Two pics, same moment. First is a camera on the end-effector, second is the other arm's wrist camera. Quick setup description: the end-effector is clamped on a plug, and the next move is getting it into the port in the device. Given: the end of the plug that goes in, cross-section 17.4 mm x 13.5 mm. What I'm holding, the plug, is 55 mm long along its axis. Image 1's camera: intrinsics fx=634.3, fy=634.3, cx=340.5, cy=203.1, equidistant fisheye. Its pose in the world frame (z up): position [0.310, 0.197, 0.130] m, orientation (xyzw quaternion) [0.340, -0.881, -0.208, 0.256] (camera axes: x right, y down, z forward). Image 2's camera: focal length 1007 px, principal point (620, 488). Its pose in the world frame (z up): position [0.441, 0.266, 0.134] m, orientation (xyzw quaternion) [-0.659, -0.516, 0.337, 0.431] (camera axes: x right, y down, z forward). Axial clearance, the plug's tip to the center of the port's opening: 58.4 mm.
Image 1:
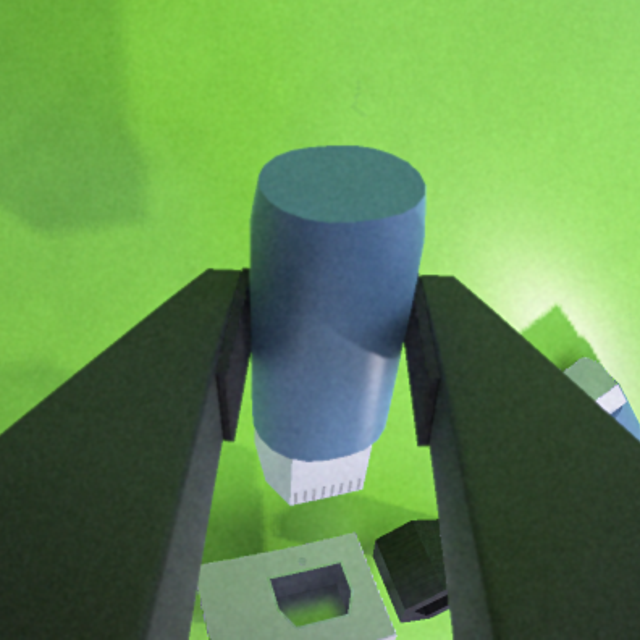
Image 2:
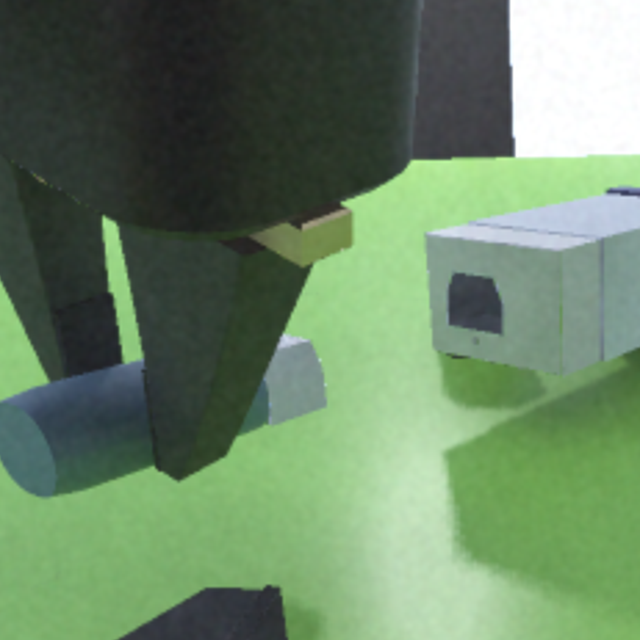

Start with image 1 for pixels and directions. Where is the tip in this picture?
(314, 465)
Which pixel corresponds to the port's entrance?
(313, 595)
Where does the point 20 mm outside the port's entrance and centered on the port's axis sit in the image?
(317, 563)
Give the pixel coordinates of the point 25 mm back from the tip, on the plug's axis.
(324, 367)
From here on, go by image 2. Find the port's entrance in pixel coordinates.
(474, 302)
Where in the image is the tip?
(294, 367)
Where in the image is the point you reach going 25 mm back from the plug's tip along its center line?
(187, 400)
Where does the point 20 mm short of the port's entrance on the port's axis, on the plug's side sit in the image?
(418, 319)
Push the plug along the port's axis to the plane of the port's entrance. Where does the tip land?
(481, 310)
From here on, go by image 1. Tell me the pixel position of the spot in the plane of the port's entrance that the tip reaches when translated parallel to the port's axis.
(303, 591)
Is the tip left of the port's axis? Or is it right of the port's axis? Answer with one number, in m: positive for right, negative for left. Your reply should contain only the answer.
-0.0025
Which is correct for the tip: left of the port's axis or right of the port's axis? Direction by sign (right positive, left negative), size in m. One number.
-0.0025
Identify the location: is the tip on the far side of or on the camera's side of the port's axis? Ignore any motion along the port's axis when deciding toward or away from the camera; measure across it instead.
Far side
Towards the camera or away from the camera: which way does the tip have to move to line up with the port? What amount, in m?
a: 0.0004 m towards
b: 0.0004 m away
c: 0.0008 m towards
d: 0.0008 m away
c
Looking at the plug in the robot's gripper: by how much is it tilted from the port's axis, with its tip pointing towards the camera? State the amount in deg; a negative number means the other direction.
0.1
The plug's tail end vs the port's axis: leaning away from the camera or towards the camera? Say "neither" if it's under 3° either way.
neither
